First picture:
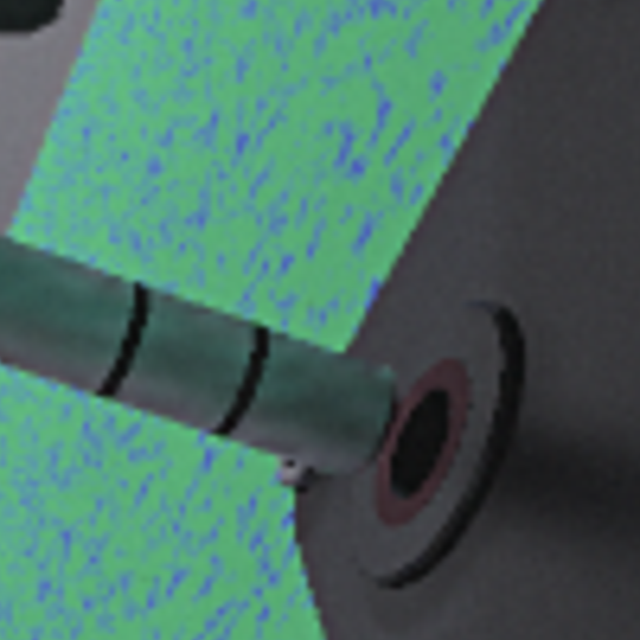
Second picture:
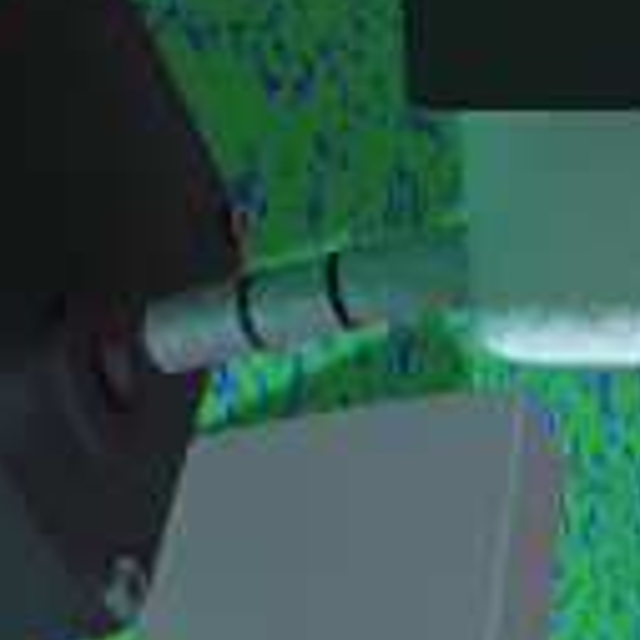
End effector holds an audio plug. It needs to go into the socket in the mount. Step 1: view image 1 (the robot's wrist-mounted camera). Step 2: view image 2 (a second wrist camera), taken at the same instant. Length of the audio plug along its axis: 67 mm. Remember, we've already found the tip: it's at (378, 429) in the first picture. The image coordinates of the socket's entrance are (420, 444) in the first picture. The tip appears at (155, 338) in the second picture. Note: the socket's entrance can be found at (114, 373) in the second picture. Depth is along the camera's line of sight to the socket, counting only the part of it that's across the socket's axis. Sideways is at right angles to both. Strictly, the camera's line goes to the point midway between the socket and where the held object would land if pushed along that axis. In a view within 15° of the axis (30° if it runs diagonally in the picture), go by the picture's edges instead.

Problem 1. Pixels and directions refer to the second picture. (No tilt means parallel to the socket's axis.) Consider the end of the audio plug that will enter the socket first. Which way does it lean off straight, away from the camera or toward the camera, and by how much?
Away from the camera, 4°

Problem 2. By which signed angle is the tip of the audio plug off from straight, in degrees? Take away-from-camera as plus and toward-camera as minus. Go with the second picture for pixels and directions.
+4°
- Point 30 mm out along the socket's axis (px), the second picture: (467, 273)

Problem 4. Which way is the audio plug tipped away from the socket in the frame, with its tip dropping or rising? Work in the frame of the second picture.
rising

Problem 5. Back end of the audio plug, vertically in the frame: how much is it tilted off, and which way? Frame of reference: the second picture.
2°, down
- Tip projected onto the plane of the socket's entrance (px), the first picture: (435, 445)

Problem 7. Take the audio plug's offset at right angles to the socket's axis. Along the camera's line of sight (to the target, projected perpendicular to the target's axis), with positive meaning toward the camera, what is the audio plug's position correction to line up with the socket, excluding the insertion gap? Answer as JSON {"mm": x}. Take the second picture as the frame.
{"mm": 1.0}

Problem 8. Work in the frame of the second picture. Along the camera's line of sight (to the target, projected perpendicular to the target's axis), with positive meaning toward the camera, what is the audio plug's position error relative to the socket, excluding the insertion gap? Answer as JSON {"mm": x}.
{"mm": -1.0}
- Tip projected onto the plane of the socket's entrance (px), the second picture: (113, 352)
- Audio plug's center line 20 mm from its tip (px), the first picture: (71, 324)

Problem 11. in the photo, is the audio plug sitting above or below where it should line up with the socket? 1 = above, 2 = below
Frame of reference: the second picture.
1

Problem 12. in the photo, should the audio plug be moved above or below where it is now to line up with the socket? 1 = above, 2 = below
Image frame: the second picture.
2
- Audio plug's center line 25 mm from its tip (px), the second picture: (447, 267)

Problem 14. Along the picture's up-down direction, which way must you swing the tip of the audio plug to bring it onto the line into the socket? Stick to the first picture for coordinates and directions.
Upward

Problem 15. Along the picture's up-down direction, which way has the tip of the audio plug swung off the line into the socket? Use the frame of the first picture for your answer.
Downward
